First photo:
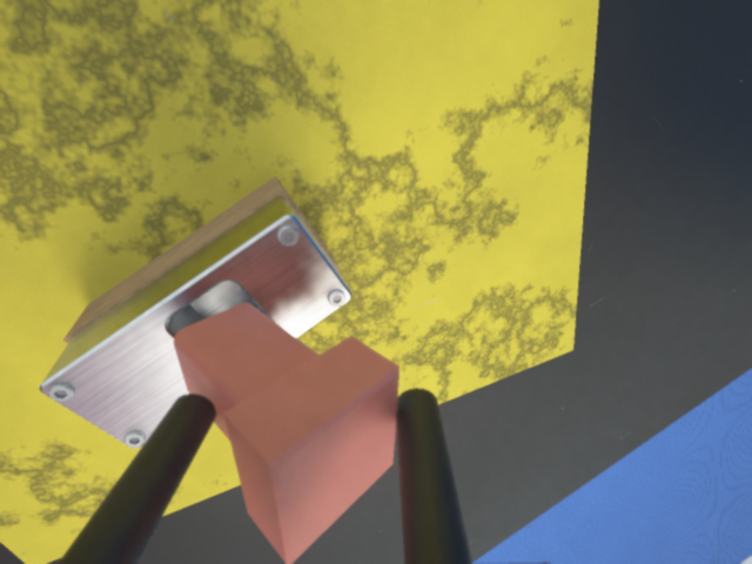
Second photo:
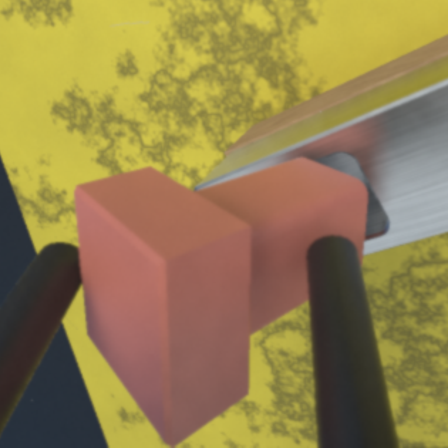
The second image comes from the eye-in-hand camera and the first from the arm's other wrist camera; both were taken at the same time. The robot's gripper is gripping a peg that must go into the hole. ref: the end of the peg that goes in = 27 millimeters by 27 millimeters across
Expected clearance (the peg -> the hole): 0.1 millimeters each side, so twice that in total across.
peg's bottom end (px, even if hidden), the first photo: x=220, y=347
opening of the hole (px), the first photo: x=223, y=327
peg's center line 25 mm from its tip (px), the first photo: x=262, y=386
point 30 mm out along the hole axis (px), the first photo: x=221, y=381
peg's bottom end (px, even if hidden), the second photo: x=328, y=211
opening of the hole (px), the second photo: x=329, y=204
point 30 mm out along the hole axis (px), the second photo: x=301, y=266
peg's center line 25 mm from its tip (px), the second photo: x=260, y=241
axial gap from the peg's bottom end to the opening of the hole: 8 mm
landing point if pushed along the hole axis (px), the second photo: x=334, y=197
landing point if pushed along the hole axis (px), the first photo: x=220, y=334
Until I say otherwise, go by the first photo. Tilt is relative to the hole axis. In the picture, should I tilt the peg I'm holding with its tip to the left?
No
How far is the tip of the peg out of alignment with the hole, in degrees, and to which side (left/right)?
29 degrees, left
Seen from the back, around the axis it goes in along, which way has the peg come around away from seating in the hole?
Clockwise
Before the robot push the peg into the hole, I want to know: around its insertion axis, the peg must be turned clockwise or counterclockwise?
Counterclockwise
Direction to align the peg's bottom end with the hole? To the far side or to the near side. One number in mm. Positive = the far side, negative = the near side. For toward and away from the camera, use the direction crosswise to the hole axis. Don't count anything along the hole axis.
-3
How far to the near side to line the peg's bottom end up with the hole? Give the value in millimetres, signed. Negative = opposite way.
3
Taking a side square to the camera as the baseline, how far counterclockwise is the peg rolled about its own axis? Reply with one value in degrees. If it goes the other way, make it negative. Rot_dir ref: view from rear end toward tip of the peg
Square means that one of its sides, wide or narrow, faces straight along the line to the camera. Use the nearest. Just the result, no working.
-25
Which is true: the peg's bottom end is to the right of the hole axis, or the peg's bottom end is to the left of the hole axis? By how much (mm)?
left, 1 mm
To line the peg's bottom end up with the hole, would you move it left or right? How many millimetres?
right, 1 mm
